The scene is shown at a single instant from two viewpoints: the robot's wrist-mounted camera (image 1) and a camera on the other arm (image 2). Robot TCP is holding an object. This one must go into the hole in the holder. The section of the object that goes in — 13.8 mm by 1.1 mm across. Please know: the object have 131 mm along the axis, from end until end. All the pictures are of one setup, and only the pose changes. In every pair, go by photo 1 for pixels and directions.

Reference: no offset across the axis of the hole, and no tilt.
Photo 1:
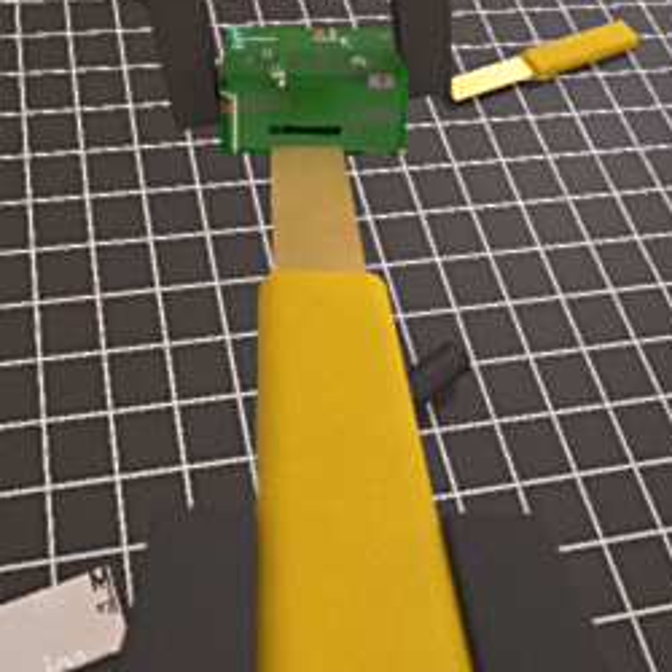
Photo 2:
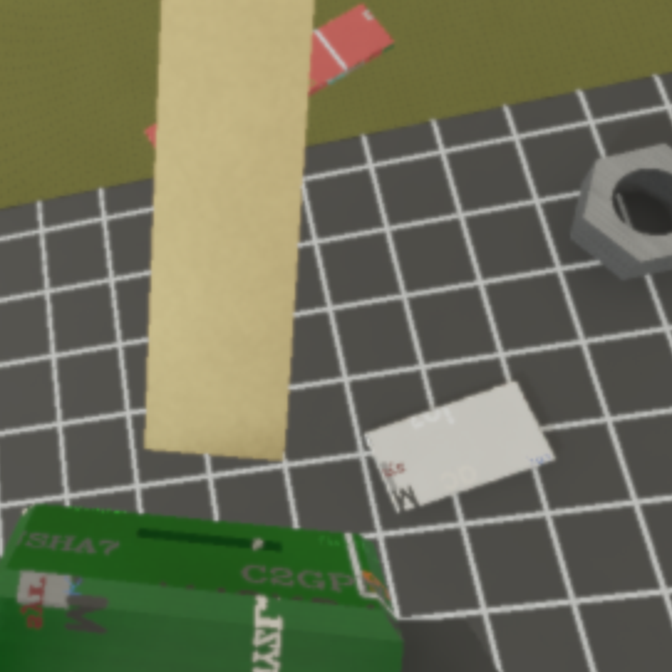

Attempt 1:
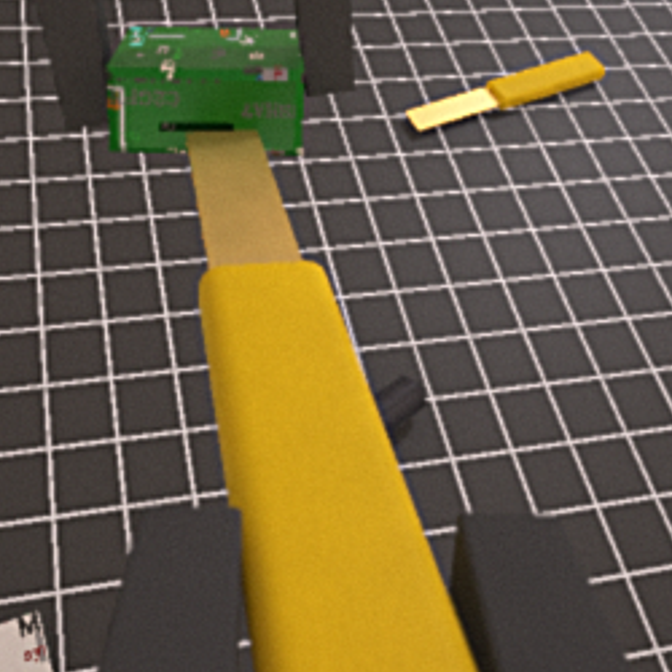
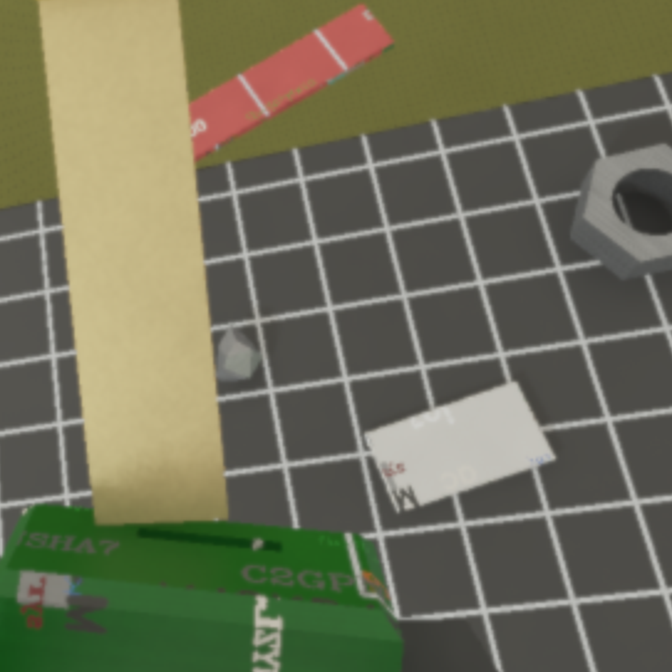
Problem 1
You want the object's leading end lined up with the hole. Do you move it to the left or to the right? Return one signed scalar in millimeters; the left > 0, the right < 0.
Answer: 5.0
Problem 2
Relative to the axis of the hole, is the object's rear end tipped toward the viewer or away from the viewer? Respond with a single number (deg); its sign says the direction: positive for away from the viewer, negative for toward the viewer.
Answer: 3
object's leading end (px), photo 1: (221, 132)

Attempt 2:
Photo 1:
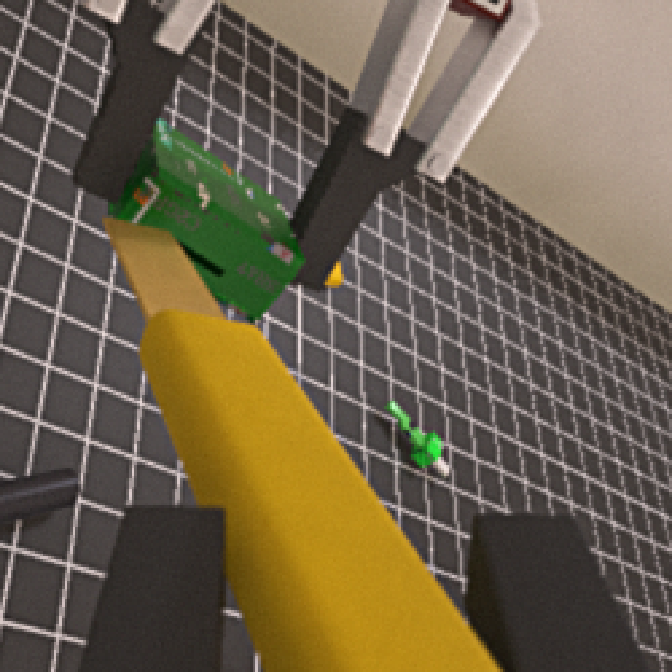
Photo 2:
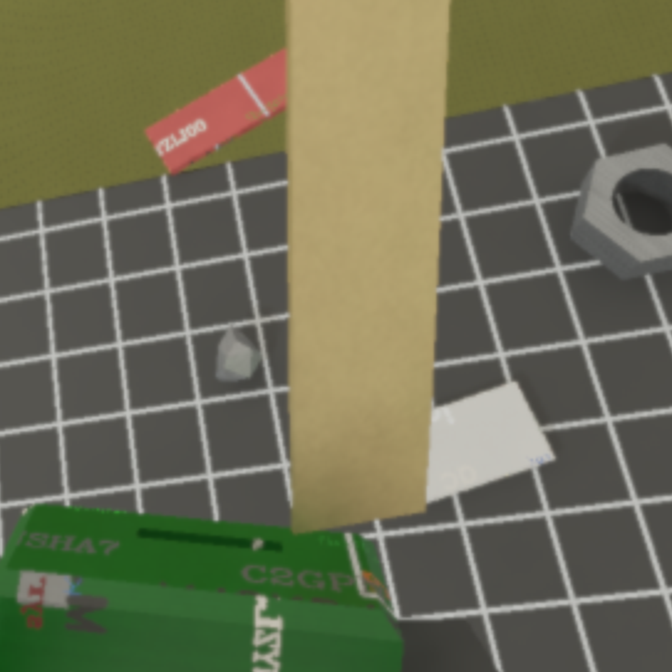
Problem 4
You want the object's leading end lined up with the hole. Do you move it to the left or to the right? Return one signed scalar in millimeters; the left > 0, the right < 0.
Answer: -10.9
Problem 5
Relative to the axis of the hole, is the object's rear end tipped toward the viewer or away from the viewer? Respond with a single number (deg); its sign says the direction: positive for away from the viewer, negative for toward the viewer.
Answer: -4
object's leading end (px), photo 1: (135, 225)

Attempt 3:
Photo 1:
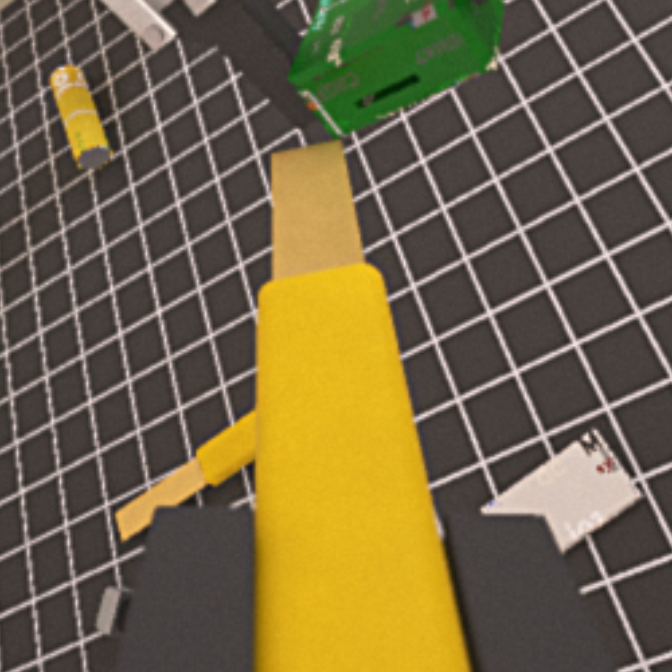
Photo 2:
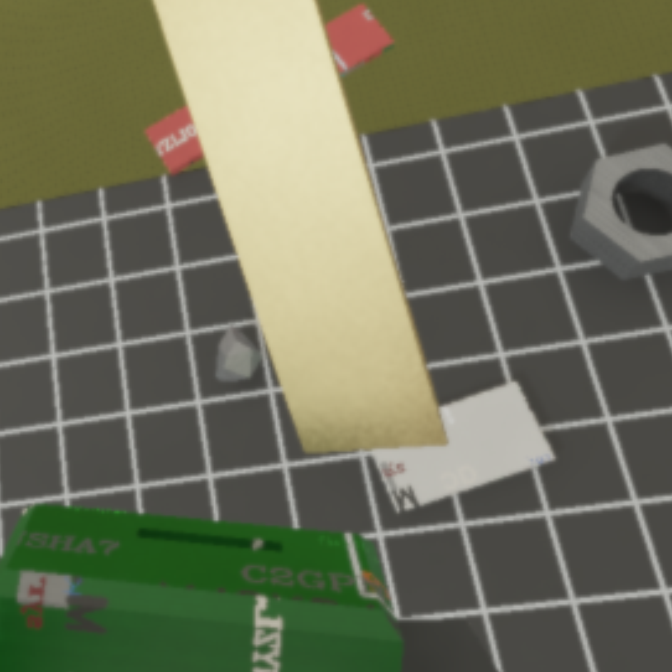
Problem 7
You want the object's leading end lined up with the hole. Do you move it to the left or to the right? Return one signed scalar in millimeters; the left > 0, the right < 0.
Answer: -11.6
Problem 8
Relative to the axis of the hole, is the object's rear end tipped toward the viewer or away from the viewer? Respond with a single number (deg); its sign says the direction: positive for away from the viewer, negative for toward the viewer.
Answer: -18
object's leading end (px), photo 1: (306, 147)

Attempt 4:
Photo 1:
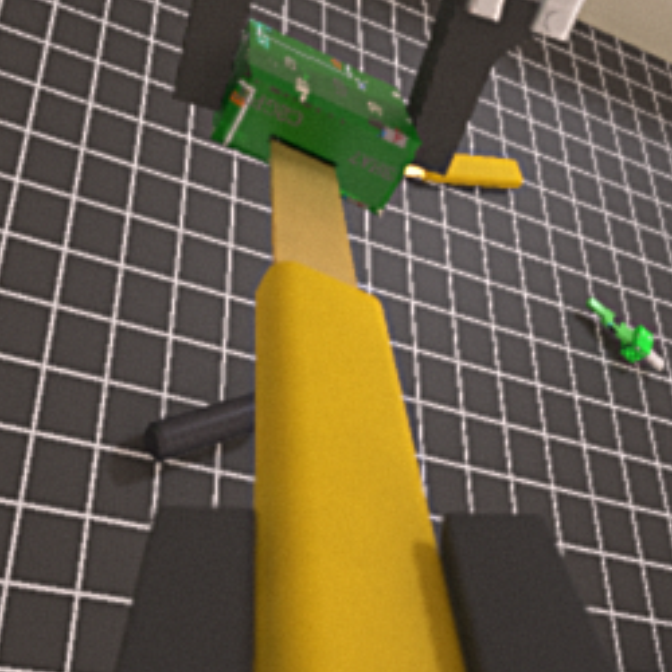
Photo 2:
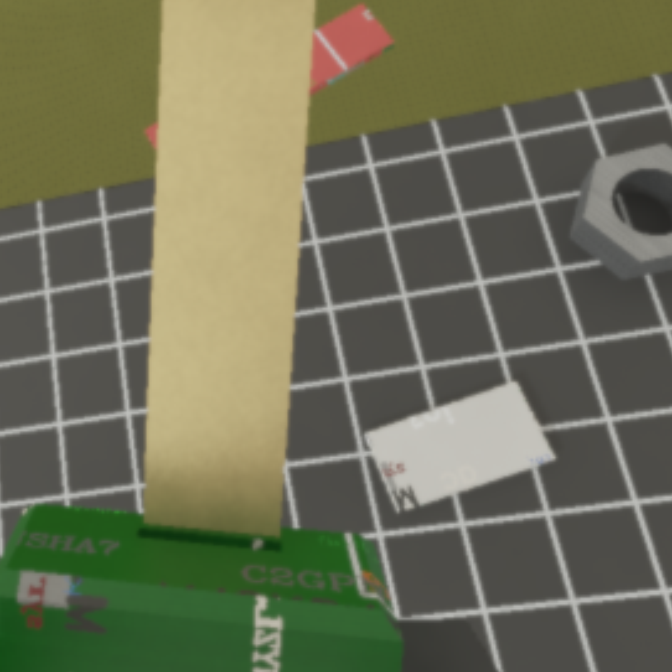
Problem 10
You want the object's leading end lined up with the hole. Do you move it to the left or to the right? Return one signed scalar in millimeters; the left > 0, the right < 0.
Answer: -0.2
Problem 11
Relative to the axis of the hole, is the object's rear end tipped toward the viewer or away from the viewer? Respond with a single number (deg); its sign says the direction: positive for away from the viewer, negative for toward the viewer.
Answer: 0
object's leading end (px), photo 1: (302, 155)

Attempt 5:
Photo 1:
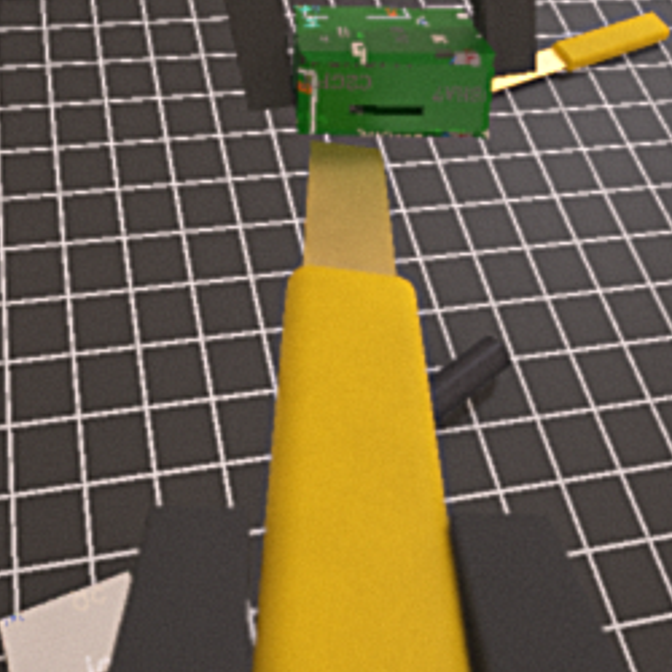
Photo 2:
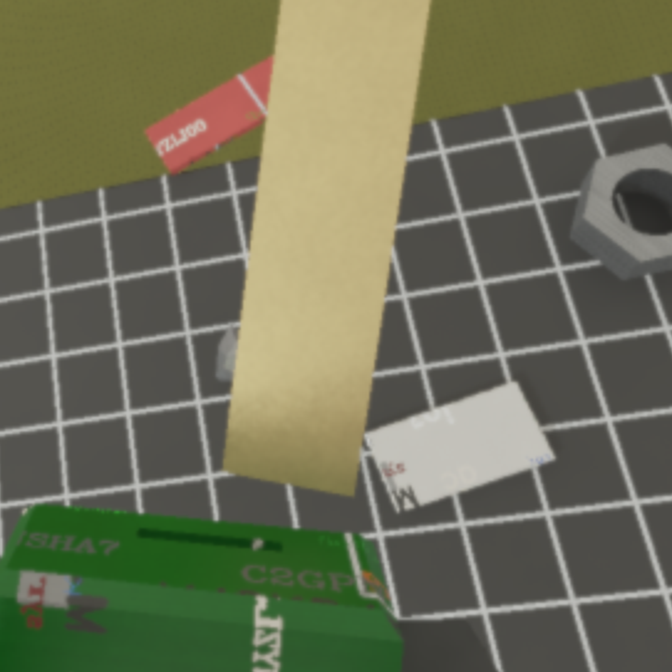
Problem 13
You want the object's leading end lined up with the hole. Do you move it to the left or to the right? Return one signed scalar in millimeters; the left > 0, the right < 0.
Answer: -9.3
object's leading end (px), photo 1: (346, 146)
